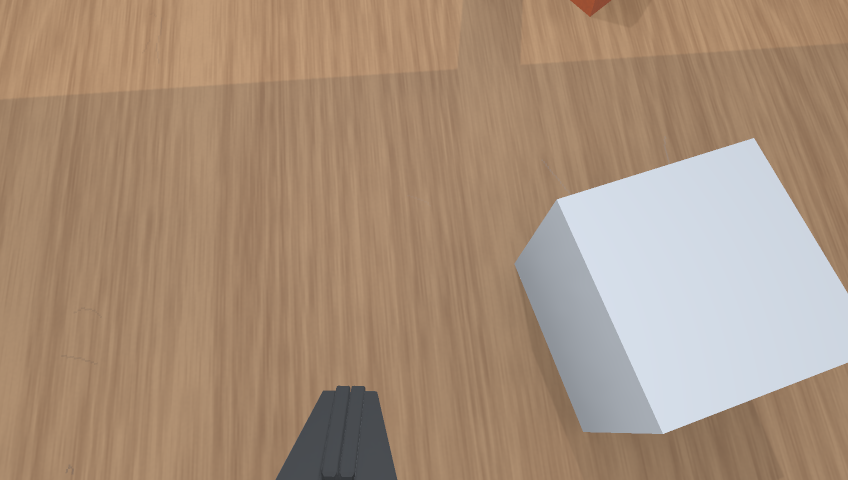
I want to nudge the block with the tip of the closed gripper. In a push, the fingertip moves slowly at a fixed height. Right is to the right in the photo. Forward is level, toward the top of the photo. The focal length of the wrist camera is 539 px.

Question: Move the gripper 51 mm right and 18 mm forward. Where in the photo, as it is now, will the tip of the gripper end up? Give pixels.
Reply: [611, 320]

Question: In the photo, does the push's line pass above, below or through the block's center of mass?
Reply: Through it

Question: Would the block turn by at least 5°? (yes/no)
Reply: no
